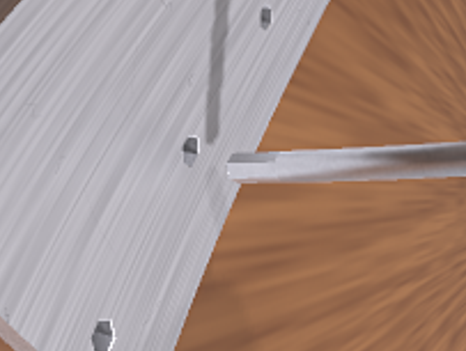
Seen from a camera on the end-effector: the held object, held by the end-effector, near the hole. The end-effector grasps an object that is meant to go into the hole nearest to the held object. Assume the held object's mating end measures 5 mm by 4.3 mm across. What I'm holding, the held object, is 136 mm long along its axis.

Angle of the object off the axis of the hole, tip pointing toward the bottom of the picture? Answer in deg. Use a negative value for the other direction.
7

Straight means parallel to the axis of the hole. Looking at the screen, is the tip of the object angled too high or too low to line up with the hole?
Too low

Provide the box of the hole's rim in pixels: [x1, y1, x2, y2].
[183, 135, 198, 166]

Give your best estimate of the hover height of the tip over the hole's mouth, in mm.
4.9

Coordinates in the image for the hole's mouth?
[191, 150]

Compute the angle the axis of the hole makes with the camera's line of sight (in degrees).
58

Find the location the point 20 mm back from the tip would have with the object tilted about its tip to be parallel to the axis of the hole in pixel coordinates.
[345, 182]

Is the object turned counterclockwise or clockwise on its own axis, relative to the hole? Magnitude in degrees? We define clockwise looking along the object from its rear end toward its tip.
Unclear from this view: somewhere between 16 degrees clockwise and 18 degrees counterclockwise. I'd look again from closer, or from another side.

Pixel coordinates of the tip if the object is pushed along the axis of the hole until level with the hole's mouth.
[208, 164]

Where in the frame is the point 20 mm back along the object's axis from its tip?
[338, 165]

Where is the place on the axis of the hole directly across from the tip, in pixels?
[216, 154]

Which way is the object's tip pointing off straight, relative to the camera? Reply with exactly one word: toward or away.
away

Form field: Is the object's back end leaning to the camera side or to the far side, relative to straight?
The back end leans 9° to the camera side.

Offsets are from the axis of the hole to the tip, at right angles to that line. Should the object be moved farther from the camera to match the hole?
No

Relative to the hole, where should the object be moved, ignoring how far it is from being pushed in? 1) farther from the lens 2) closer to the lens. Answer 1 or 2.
2

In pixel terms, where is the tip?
[233, 168]
